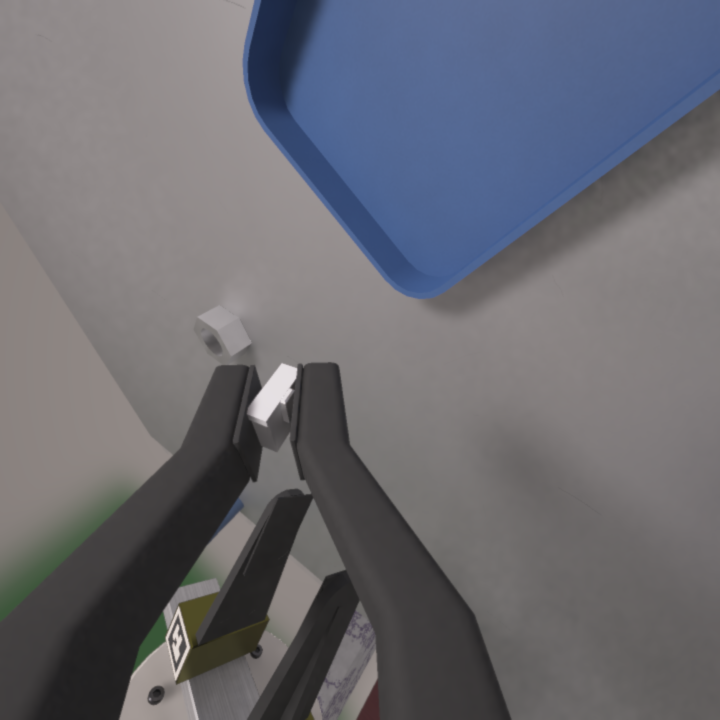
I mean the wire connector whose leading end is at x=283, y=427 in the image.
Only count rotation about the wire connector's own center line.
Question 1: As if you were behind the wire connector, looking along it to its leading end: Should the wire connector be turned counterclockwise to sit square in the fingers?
yes
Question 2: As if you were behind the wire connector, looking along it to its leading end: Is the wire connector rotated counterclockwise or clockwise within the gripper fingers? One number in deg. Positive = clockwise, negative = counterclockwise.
25
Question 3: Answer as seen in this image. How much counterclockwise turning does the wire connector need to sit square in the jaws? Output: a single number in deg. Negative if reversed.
25
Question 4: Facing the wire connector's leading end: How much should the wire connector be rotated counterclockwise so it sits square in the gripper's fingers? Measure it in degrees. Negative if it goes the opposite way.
-25
